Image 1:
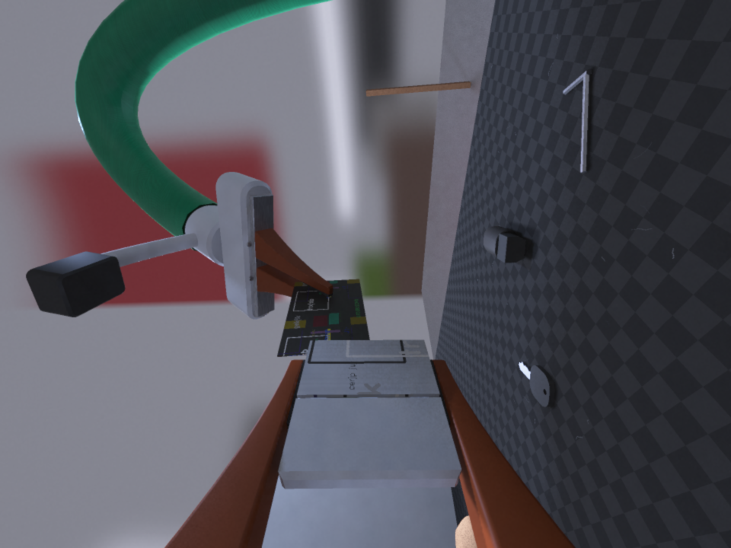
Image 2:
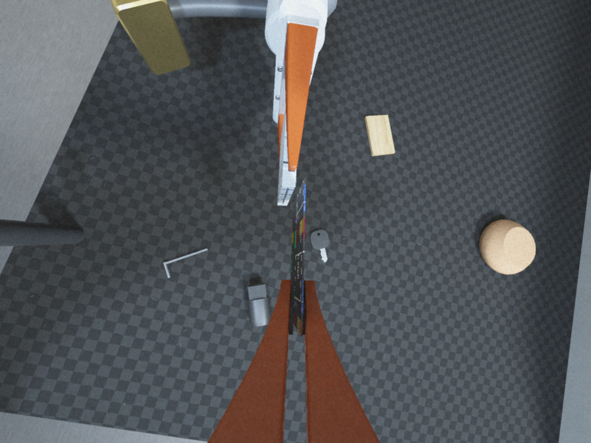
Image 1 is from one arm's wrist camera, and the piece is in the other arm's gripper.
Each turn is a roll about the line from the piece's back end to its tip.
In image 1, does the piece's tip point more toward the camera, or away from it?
Toward
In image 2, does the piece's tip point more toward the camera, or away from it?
Away
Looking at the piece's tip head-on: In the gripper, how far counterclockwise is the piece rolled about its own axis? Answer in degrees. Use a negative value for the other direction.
8
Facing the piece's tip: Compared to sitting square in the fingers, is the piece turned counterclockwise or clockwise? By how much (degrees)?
Counterclockwise, 8°
